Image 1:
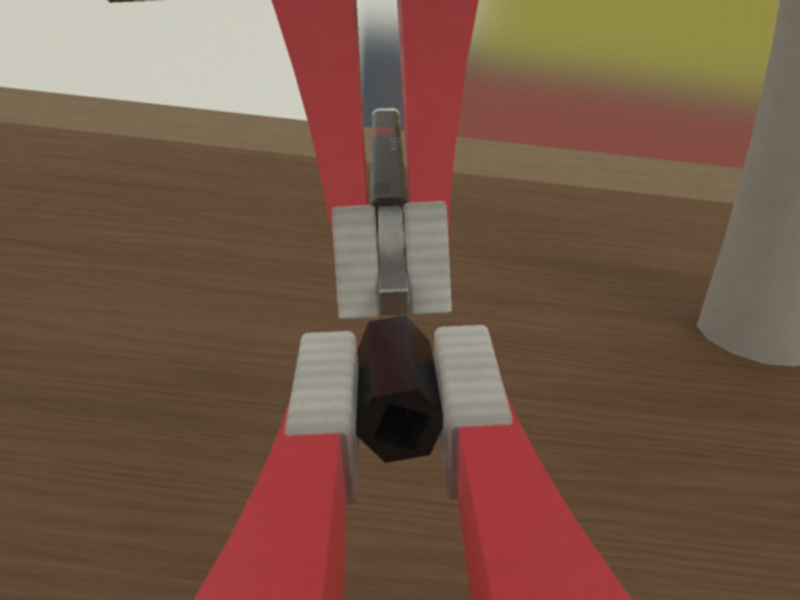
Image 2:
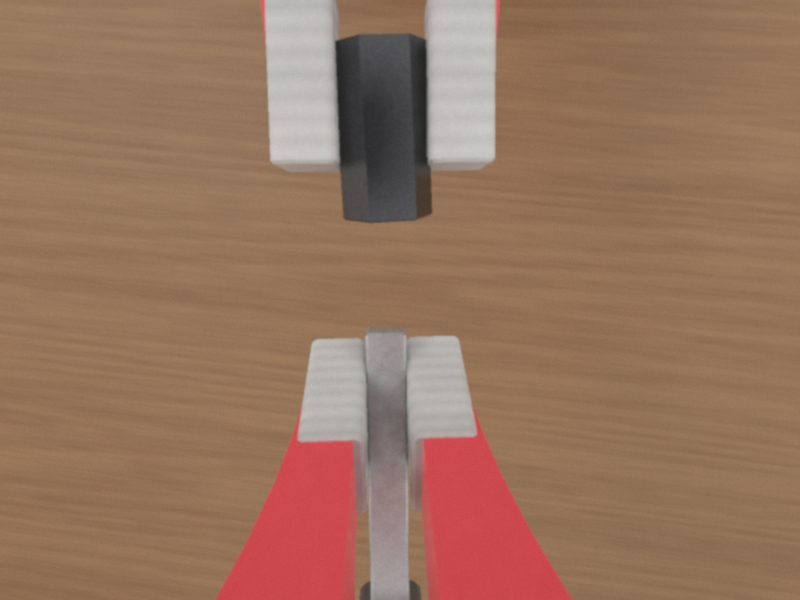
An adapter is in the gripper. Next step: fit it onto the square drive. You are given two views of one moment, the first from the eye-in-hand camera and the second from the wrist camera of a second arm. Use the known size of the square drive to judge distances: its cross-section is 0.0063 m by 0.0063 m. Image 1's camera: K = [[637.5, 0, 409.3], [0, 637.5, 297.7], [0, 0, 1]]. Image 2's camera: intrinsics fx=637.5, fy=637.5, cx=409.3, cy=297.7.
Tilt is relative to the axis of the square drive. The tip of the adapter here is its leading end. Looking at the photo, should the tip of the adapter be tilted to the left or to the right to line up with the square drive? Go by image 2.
To the left.
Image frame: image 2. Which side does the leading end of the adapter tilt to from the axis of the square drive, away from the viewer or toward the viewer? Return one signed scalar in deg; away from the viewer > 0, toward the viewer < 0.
7
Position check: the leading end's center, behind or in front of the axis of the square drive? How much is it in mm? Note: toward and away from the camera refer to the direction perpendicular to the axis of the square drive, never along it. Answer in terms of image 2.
1.5 mm in front
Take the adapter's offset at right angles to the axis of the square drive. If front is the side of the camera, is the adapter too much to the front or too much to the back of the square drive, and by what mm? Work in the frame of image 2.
Too much to the front, 1.5 mm.
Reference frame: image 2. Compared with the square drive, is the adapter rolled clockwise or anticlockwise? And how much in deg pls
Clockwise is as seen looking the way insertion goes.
23° clockwise
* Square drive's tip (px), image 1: (394,303)
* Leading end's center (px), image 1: (392,346)
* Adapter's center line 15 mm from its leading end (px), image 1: (397,389)
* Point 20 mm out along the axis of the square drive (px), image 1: (397,360)
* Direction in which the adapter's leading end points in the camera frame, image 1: [-0.08, -0.40, 0.91]
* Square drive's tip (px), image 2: (385,329)
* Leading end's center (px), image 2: (388,217)
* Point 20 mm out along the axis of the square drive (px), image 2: (383,202)
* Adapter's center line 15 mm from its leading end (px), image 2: (383,116)
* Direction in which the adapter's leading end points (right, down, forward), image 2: [0.04, 0.97, 0.24]
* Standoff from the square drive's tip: 17.7 mm
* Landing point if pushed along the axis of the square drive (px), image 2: (390,331)
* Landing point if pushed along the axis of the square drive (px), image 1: (390,297)
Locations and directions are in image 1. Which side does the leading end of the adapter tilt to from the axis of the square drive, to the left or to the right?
Left
